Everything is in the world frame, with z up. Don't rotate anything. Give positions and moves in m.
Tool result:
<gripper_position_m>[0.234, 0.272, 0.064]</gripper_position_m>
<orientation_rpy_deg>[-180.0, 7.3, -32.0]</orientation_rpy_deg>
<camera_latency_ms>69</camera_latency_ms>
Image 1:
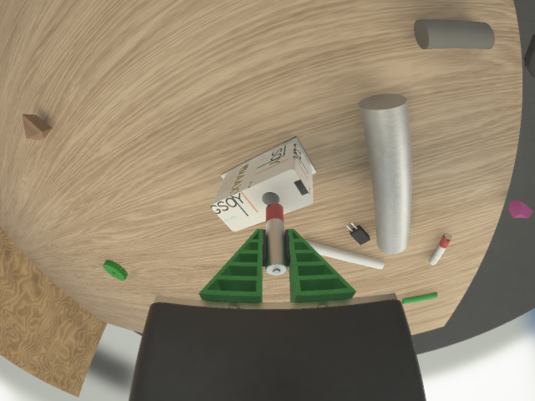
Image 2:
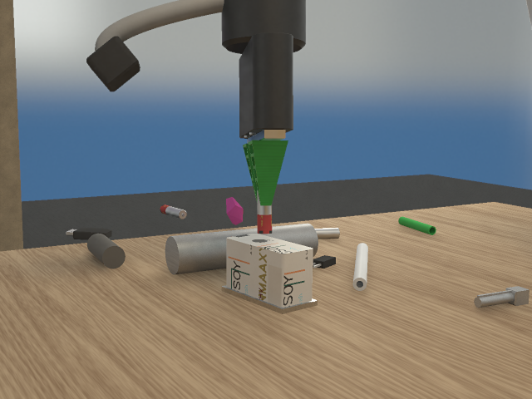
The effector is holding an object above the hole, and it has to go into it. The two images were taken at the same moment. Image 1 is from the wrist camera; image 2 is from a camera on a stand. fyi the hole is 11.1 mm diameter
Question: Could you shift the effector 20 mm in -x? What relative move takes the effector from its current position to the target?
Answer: [-0.020, 0.000, 0.000]
